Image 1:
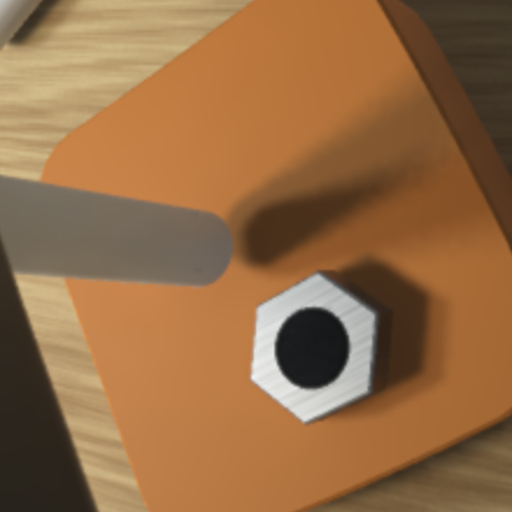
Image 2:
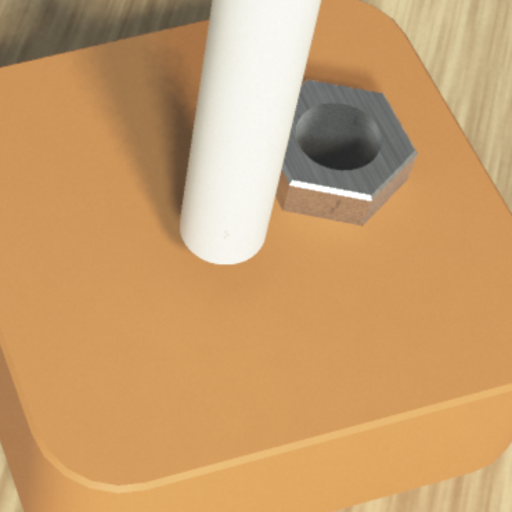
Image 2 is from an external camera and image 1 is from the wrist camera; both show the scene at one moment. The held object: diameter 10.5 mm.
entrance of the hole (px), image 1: (311, 348)
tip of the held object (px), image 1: (199, 248)
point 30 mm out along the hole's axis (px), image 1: (201, 362)
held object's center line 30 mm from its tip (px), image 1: (63, 232)
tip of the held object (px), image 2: (222, 227)
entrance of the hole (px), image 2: (338, 136)
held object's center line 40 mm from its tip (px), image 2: (261, 24)
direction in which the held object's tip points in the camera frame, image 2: [0.05, 0.54, 0.84]
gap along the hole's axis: 0 mm
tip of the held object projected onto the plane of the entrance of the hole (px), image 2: (222, 229)
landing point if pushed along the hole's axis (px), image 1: (201, 248)
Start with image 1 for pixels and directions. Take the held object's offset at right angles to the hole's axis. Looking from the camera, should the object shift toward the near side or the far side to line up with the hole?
Near side
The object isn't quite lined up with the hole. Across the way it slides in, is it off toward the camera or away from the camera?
away
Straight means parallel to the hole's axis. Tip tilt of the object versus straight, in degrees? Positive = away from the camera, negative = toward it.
-2.7°
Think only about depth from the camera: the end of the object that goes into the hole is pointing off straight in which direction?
Toward the camera
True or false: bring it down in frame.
True
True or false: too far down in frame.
False
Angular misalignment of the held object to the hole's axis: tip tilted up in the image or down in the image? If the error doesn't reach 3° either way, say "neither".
neither
